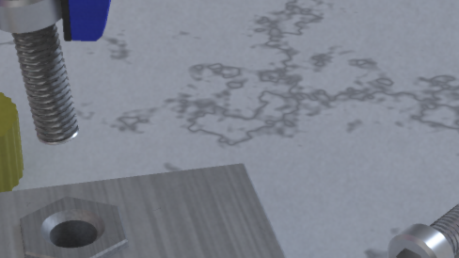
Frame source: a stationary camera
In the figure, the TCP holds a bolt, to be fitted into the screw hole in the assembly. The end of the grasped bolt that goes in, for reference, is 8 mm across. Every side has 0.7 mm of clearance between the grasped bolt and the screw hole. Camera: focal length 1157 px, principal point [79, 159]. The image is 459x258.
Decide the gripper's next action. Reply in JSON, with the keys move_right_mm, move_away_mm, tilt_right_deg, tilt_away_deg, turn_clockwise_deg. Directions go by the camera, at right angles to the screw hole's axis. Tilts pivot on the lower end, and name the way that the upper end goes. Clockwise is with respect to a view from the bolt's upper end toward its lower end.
{"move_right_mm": 1.3, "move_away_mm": -0.1, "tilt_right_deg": 7, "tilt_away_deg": -1, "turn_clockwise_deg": 0}
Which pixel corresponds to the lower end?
[58, 134]
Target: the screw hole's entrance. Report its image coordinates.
[72, 228]
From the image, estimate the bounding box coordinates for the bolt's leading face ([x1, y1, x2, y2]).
[38, 123, 79, 146]
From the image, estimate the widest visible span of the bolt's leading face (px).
42
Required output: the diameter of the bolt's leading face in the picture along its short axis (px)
21
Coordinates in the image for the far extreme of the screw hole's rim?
[71, 213]
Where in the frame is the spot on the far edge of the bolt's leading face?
[57, 123]
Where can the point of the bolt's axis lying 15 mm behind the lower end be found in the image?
[41, 62]
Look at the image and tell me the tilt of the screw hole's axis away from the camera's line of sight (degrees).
53
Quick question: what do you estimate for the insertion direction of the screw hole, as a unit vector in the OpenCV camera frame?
[0.06, 0.83, 0.55]
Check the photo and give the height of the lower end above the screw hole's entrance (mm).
21.2
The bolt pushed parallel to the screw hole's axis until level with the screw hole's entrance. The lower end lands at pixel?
[66, 228]
